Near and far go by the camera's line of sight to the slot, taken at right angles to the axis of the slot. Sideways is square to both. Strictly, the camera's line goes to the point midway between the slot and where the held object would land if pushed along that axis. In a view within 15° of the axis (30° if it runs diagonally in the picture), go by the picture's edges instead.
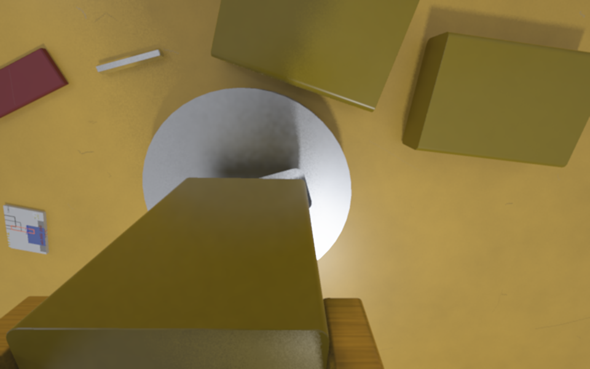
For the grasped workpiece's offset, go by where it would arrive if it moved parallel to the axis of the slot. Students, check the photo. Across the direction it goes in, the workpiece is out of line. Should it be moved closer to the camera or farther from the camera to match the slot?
Farther
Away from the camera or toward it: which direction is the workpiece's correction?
Away from the camera.
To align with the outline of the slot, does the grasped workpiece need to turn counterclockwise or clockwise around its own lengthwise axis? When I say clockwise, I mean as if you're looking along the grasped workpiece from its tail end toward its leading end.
Counterclockwise
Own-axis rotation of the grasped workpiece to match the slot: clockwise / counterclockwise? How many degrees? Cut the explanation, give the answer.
Counterclockwise, 17°
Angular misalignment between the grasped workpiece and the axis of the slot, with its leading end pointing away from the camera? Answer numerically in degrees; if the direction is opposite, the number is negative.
0
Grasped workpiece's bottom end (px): (245, 199)
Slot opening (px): (255, 202)
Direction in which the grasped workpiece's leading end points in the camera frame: [-0.01, -0.34, 0.94]
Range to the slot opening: 15.4 cm
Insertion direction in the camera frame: [-0.01, -0.34, 0.94]
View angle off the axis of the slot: 24°
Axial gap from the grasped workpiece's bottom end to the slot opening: 20 mm
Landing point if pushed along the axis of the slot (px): (251, 185)
